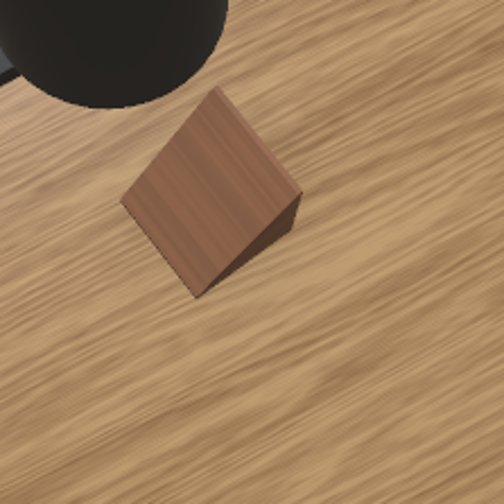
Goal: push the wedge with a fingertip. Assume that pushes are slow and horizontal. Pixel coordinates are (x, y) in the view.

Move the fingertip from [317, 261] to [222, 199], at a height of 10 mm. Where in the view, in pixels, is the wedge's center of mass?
[220, 192]

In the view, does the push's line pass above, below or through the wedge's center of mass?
Through it

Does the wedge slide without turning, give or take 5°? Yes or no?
Yes
